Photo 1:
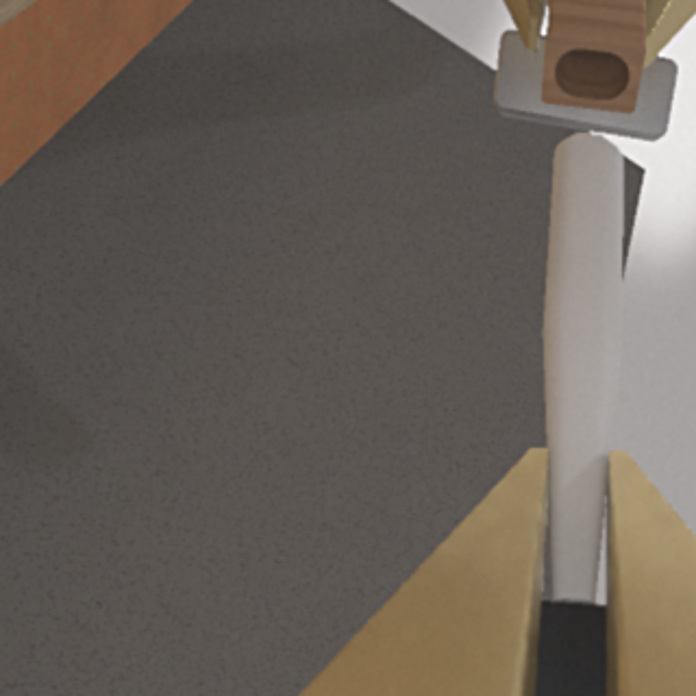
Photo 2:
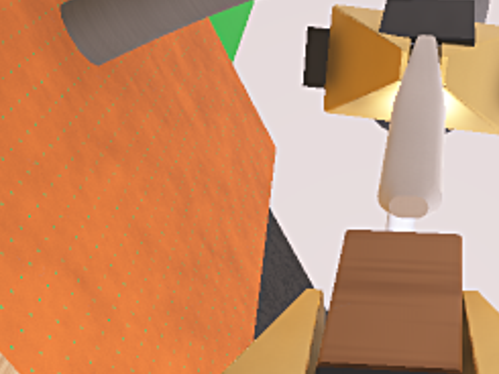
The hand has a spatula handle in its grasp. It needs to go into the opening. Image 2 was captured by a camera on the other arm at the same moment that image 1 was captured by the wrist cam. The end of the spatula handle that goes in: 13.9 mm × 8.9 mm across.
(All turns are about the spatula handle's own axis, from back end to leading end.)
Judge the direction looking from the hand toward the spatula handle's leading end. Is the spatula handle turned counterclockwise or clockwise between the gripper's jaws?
Clockwise
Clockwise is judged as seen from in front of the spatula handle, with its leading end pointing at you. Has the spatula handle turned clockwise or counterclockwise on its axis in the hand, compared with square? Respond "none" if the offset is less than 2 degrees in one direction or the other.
Counterclockwise
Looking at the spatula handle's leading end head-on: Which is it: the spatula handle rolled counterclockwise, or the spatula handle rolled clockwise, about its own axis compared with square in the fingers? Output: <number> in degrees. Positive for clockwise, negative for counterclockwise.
-5
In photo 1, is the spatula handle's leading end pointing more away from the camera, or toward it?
Away
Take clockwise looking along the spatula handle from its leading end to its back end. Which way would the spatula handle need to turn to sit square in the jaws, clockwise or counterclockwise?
Clockwise
